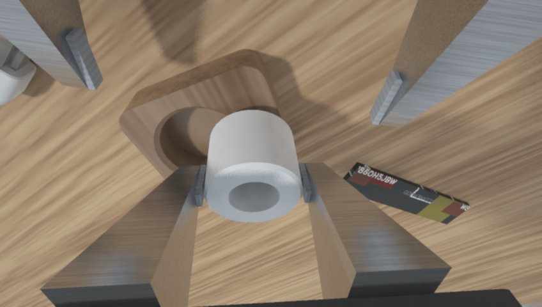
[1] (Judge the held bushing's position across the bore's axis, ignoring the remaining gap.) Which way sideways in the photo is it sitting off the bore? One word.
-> right
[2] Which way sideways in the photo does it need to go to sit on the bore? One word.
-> left
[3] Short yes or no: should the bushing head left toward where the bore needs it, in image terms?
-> Yes
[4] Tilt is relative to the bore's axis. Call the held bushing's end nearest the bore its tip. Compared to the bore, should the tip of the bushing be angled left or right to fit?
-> Right.
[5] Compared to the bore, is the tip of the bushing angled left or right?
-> Left.
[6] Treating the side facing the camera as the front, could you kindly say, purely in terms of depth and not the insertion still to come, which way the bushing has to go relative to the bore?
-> Toward the back
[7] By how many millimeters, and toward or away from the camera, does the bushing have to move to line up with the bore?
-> 7.5 mm away from the camera.
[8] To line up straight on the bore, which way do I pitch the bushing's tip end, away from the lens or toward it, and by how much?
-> Away from the lens, 6°
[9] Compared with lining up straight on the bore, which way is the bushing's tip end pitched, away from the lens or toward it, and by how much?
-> Toward the lens, 6°
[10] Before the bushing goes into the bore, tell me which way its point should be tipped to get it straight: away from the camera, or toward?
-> Away
